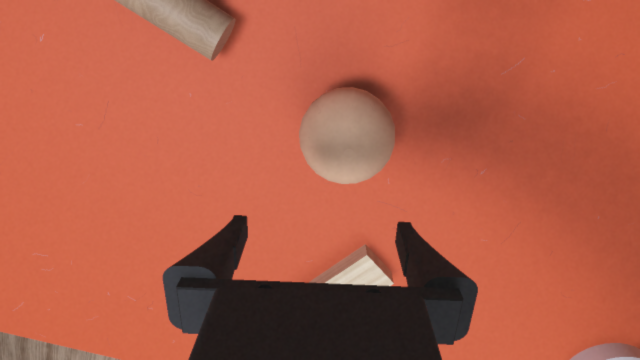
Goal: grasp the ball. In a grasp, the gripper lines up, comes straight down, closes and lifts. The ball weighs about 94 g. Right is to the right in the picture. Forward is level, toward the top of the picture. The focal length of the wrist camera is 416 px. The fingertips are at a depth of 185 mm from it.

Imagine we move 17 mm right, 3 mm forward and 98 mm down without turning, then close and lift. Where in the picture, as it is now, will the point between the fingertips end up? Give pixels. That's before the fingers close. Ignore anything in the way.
(350, 148)

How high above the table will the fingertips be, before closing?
55 mm

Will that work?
No.

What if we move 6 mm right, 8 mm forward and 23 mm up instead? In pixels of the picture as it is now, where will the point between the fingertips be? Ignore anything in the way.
(336, 242)

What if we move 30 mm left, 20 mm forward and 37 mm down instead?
(264, 155)

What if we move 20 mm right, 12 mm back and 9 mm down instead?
(363, 241)

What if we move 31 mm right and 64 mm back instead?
(383, 339)

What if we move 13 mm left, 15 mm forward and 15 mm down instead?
(293, 184)

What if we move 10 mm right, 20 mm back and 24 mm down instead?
(341, 238)

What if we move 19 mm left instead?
(278, 228)

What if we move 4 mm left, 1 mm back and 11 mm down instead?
(314, 217)
